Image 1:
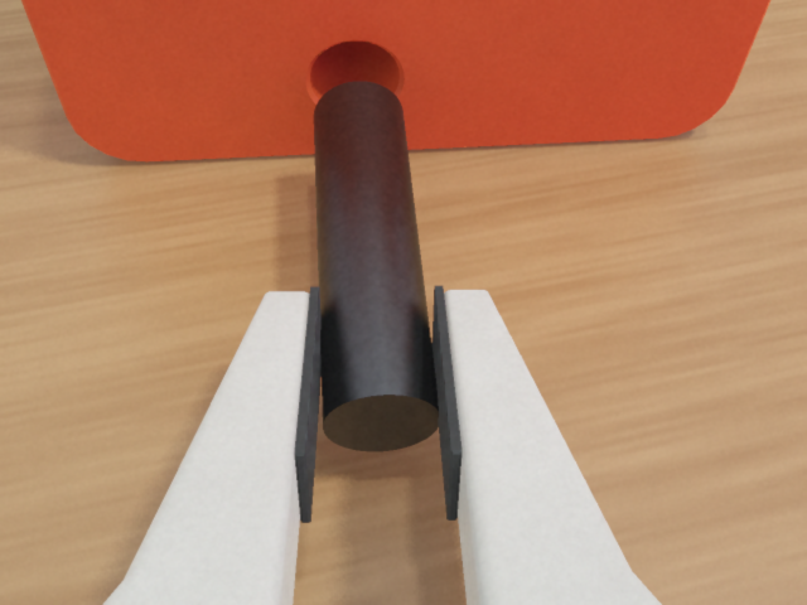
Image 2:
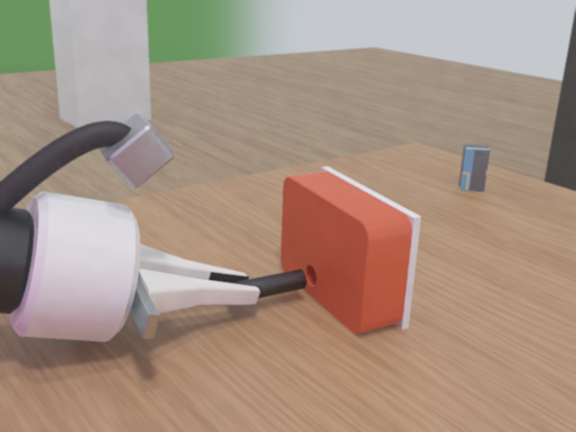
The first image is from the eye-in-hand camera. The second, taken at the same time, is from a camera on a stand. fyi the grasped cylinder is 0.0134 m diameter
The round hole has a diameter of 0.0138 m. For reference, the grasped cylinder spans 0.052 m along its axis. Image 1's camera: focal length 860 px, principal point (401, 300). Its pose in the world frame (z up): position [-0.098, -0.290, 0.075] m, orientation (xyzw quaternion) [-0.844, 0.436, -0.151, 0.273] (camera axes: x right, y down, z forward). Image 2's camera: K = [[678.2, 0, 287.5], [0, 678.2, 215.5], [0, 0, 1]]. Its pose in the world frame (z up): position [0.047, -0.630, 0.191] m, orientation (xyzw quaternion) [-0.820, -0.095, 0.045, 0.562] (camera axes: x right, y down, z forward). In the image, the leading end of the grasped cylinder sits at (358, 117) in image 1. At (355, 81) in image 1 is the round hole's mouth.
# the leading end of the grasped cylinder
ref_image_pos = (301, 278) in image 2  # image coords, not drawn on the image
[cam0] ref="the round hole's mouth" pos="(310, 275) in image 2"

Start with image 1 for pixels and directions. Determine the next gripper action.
Shift the grasped cylinder 1.0 mm towards the camera. Then slide it straight in.
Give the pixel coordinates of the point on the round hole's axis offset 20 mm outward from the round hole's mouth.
(362, 175)
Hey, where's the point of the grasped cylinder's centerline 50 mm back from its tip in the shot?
(381, 412)
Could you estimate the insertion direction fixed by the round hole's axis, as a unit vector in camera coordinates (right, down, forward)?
[-0.08, -0.80, 0.59]
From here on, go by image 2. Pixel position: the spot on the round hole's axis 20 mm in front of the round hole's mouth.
(284, 281)
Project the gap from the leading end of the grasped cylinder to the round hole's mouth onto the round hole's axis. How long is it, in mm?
7.0 mm
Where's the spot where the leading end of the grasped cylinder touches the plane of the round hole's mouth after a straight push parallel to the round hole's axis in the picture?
(310, 276)
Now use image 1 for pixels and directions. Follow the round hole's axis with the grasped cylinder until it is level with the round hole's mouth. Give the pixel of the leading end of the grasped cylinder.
(356, 86)
